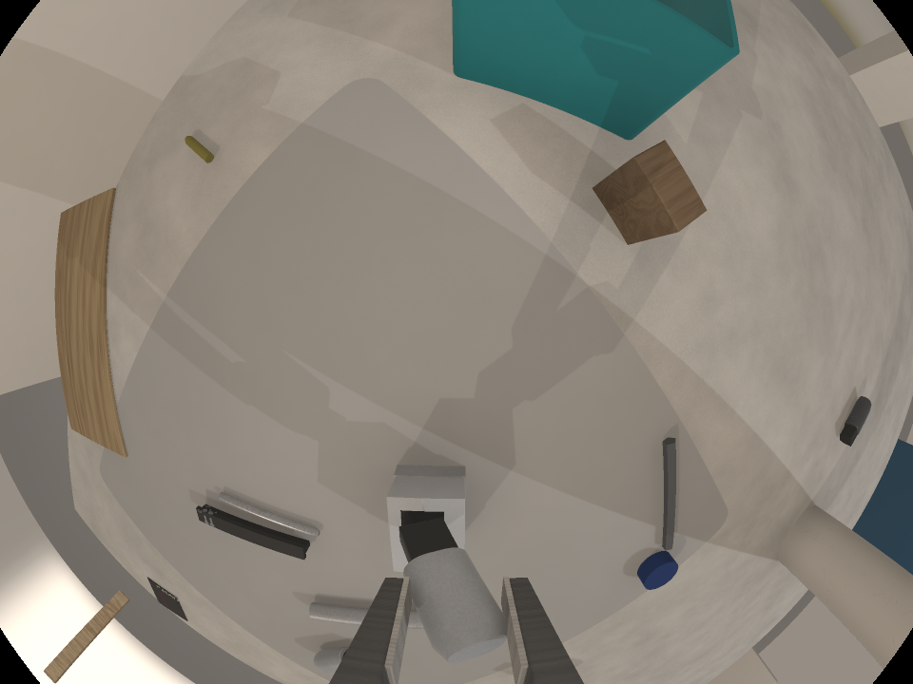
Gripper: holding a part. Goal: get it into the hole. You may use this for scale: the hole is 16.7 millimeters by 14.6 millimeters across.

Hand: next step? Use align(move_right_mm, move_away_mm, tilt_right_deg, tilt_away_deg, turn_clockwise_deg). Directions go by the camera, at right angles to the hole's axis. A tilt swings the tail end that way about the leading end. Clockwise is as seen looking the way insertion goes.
align(0.3, 1.4, -26, -15, 0)
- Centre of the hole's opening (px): (422, 526)
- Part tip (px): (420, 533)
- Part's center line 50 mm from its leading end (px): (478, 649)
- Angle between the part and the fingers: 29°
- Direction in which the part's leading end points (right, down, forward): [-0.38, -0.31, 0.87]
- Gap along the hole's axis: 7 mm
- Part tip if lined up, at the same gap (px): (421, 536)
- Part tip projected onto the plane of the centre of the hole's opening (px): (422, 523)
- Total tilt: 29°
